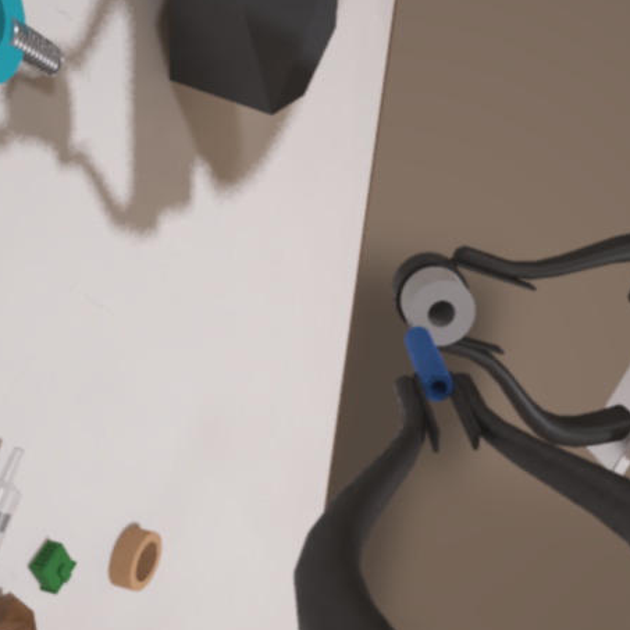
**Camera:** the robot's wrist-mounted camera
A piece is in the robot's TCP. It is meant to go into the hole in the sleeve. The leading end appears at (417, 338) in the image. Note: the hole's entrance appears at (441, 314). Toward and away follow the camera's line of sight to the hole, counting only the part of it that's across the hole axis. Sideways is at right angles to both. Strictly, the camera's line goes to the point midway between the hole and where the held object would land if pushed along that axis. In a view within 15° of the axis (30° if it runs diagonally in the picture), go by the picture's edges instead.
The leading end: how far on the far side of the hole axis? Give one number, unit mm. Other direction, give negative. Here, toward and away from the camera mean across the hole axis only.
2.4
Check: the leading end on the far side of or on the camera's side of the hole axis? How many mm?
2.4 mm to the far side
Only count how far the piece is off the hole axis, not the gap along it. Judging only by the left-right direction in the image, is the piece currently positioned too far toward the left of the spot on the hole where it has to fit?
Yes
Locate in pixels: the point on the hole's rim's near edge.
(435, 302)
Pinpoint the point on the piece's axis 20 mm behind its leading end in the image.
(430, 368)
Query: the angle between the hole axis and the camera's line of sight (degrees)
23
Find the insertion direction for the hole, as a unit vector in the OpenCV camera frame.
[-0.09, -0.48, 0.87]
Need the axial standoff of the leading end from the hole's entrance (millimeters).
2.0
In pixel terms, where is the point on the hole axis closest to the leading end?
(443, 316)
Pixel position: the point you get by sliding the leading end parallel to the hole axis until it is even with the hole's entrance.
(416, 335)
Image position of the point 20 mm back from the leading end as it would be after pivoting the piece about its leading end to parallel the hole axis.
(430, 368)
